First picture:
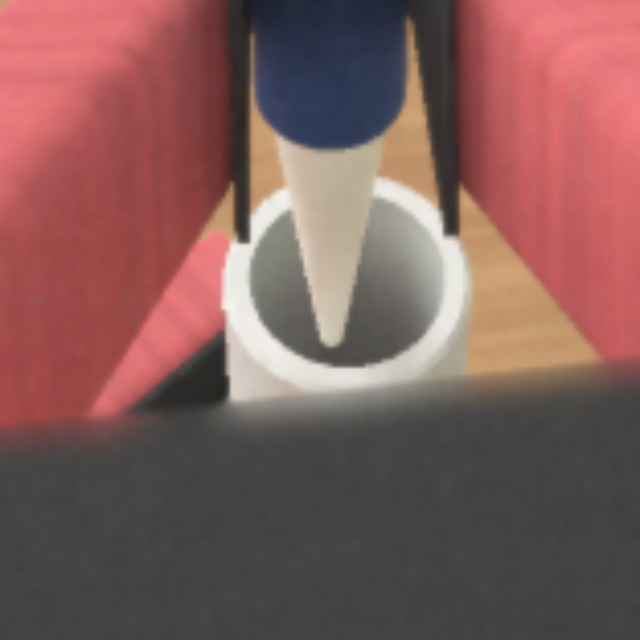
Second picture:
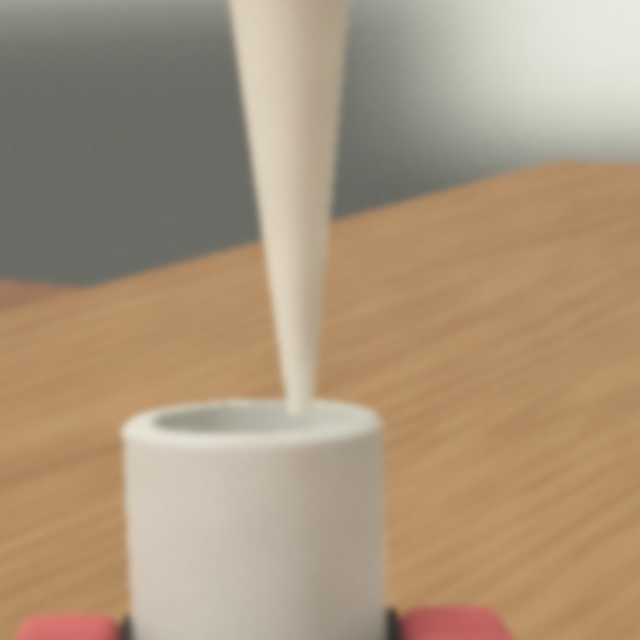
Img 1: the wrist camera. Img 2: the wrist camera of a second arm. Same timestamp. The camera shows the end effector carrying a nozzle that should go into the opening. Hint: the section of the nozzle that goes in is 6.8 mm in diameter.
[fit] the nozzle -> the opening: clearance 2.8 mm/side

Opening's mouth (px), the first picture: (347, 276)
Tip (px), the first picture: (331, 335)
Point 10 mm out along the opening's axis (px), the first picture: (347, 185)
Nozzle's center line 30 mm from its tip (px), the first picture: (329, 33)
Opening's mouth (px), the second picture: (252, 418)
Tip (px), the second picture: (300, 413)
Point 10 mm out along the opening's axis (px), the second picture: (247, 253)
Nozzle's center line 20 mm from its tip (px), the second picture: (291, 65)
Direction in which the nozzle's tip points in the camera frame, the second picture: [0.04, 0.98, 0.19]
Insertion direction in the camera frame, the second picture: [0.04, 0.98, 0.19]
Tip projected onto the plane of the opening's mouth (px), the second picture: (301, 426)
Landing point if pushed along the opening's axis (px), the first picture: (331, 342)

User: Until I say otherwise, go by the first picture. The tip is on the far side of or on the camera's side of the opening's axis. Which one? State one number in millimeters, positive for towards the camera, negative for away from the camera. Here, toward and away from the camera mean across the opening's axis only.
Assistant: +4.6

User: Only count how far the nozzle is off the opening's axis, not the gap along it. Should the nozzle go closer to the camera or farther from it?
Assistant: Farther

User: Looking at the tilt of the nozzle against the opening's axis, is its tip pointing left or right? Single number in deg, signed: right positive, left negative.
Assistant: 0

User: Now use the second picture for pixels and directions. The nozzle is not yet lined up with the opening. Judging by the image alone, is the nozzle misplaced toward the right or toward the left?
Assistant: Toward the right
